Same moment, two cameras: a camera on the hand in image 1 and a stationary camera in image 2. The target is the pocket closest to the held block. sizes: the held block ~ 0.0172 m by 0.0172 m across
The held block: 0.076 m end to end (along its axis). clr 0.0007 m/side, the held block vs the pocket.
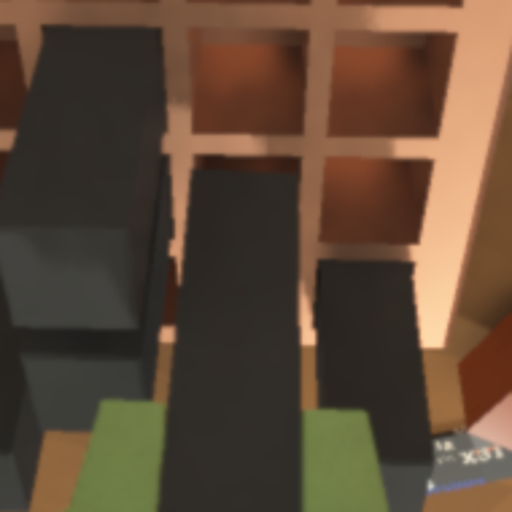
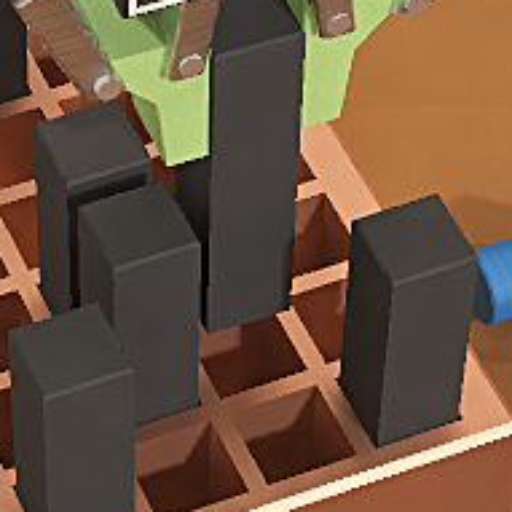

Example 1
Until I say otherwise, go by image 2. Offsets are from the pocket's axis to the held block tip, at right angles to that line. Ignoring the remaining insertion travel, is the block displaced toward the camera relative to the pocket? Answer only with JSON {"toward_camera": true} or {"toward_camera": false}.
{"toward_camera": false}
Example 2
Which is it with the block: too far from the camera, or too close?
Too far from the camera, 5 mm.
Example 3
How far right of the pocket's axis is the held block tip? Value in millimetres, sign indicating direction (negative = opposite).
-3
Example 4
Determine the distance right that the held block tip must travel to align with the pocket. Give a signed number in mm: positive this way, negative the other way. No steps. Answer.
+3
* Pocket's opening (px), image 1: (247, 199)
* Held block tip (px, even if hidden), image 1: (243, 212)
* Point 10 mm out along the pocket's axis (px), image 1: (245, 236)
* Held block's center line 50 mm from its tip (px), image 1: (232, 450)
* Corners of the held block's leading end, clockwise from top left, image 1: (194, 169), (295, 174), (287, 252), (194, 248)
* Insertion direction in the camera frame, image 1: [0.03, -0.79, 0.62]
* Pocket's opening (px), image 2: (245, 350)
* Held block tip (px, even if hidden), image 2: (232, 292)
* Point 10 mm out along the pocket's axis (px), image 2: (246, 317)
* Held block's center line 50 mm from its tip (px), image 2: (238, 113)
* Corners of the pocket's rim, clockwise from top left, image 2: (182, 330), (269, 302), (308, 370), (220, 399)
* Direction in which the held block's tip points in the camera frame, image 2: [0.02, 0.62, 0.79]
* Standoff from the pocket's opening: 11 mm
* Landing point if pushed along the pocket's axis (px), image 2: (230, 329)
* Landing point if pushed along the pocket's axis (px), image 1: (244, 171)
